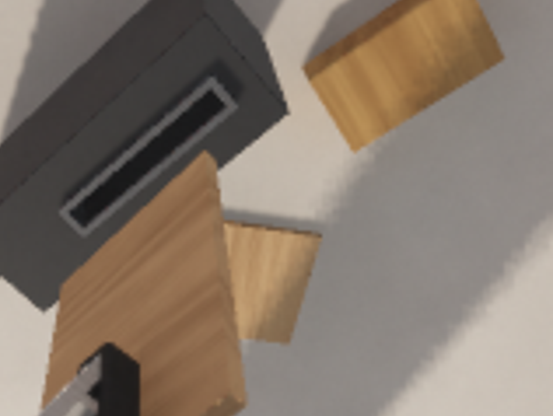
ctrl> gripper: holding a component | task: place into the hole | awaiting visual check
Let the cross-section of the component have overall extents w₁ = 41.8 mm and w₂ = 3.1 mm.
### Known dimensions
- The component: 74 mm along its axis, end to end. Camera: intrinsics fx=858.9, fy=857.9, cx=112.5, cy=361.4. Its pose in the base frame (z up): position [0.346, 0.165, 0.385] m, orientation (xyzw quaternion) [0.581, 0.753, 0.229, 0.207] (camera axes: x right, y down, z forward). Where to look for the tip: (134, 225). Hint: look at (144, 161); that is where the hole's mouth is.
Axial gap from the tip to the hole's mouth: 29.6 mm
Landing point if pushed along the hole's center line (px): (137, 167)
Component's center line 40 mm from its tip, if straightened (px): (128, 337)
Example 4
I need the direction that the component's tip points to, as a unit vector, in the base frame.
[-0.02, -0.01, -1.00]
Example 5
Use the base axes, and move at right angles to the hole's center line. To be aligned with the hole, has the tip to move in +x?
No
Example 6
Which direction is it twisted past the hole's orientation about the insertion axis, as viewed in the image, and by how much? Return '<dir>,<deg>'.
counterclockwise,4
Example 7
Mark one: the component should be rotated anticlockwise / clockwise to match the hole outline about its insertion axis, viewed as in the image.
clockwise
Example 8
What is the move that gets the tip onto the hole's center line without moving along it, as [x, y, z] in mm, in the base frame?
[-1.6, 1.1, 0.0]
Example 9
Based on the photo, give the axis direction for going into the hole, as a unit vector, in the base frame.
[0.00, 0.00, -1.00]
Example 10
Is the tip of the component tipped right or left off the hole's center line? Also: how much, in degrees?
0°
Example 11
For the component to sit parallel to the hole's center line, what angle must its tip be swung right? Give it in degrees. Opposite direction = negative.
0
